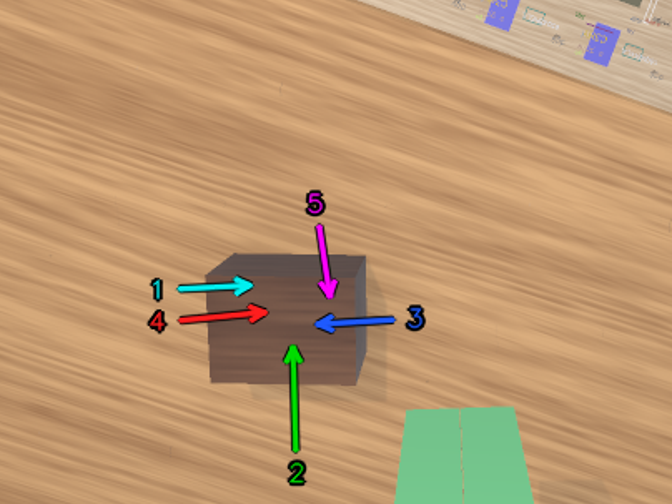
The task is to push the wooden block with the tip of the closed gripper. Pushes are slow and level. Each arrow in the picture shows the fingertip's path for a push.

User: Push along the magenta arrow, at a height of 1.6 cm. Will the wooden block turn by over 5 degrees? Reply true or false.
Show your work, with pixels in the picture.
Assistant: The push goes from (319, 226) to (329, 295).
In the picture, it goes mostly down.
The center of mass is at (291, 316).
The push's line passes right of the center of mass.
Pushing down, right of the center of mass, turns it clockwise.
Answer: true
